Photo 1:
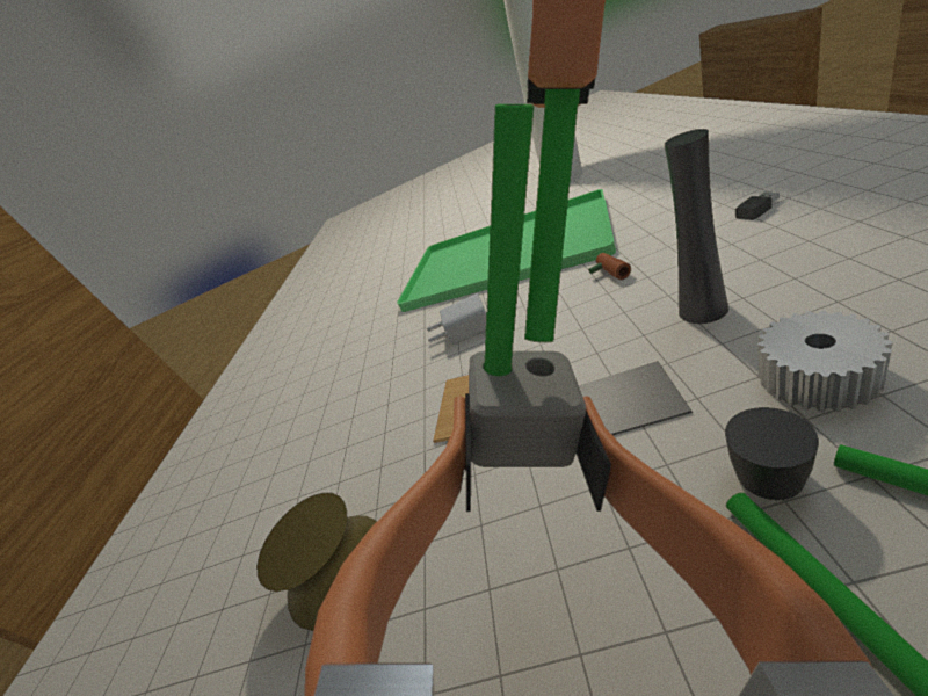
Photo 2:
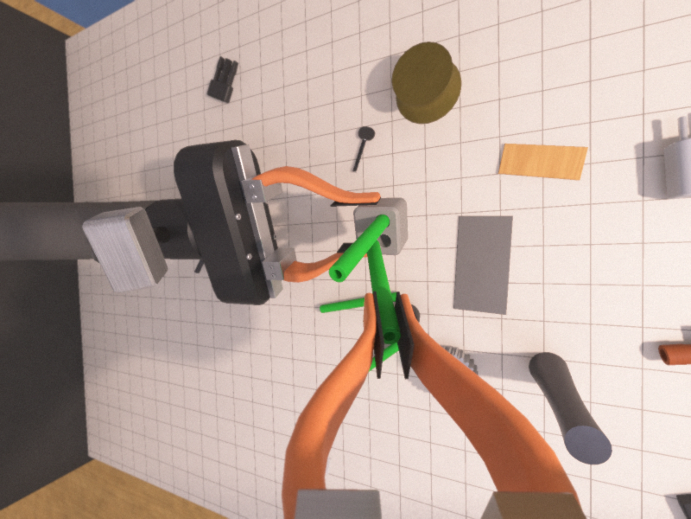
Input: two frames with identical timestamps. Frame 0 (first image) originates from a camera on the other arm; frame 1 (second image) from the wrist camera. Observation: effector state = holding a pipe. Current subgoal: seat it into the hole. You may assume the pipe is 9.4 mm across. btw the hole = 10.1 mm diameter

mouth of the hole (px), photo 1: [540, 366]
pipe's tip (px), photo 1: [539, 339]
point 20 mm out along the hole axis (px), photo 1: [547, 316]
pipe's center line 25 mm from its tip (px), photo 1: [546, 259]
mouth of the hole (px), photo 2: [383, 241]
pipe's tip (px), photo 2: [372, 245]
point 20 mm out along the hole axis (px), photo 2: [375, 252]
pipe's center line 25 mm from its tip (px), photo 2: [376, 262]
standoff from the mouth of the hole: 13 mm
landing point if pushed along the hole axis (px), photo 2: [378, 237]
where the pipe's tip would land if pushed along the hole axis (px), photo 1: [534, 373]
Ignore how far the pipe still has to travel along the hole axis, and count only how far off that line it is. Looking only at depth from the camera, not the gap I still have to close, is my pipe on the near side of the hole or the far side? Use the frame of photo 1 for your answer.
It's on the near side.
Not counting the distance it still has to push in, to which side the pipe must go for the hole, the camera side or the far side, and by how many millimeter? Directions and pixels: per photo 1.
To the far side, 4 mm.
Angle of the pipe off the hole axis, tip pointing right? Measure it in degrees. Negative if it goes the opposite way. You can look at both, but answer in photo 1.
2
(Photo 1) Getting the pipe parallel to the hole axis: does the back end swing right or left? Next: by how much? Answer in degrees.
right, 2°
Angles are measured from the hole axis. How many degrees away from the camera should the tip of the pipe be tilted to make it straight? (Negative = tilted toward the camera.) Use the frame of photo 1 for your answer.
22°
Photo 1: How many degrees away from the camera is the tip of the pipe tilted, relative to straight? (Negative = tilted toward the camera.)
-22°
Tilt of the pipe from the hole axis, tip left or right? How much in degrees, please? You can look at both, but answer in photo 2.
left, 22°
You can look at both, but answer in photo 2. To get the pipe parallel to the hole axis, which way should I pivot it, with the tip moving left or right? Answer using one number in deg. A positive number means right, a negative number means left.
22
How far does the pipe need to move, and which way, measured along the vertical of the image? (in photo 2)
2 mm toward the bottom
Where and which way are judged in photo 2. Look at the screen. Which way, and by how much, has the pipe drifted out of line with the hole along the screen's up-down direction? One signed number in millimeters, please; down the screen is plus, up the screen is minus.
-2 mm
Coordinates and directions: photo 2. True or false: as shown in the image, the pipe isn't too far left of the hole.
False
